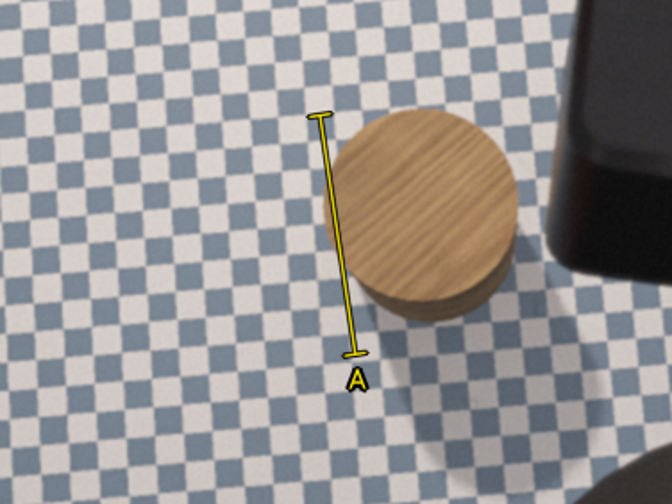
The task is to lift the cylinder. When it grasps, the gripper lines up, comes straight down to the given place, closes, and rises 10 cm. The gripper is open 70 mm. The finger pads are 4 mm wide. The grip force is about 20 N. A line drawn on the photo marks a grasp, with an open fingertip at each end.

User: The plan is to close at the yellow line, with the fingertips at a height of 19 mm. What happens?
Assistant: It slips out as the fingers close.
